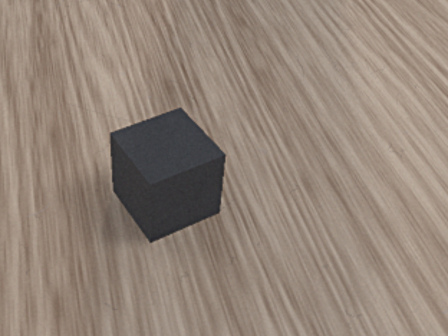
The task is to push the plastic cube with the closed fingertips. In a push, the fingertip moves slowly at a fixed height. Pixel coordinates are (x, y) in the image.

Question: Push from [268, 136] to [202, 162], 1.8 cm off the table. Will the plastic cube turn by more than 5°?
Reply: Yes
